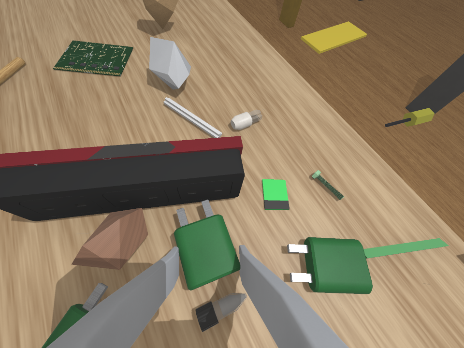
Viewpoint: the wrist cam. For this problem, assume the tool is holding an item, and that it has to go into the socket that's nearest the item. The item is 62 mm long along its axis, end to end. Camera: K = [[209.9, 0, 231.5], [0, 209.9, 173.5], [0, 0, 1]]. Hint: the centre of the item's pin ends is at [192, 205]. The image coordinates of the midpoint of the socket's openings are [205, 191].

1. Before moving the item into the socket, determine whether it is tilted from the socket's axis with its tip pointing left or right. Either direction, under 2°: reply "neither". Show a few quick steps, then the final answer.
Tip at [192, 205]
50 mm back along its center line: [210, 263]
If it were straight, that would be at [197, 267]
The difference has a component of 13.8 px right
At about 1.33 px/mm, that's 13.8 / 1.33 = 10.4 mm
Its tail end leans asin(10.4 / 50) = 12° that way, so its tip points left
Answer: Left

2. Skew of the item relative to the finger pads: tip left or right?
Left

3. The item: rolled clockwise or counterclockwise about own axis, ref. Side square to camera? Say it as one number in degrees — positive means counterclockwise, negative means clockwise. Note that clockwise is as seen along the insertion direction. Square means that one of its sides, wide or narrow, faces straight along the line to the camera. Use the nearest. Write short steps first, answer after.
Across its tip, its midline runs from [176, 210] to [208, 199]
Square to the camera, that would run from [176, 210] to [208, 199]
So it's rolled about 0°
Answer: 0

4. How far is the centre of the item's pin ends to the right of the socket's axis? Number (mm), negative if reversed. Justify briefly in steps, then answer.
Tip at [192, 205], socket at [205, 191]
Gap along the axis ≈ 5.8 mm
Pushed straight in, it lands at [192, 198]
Its miss has a component of 14.1 px left
Scale that way ≈ 1.18 px/mm
Offset = 14.1 / 1.18 = 11.9 mm
Answer: -11.9

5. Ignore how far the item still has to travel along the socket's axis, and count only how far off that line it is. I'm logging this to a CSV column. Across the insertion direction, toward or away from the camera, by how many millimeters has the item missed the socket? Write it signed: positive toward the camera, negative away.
-13.8

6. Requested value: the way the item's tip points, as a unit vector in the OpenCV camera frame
[-0.36, -0.83, 0.42]

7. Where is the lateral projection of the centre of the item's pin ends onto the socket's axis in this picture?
[206, 197]
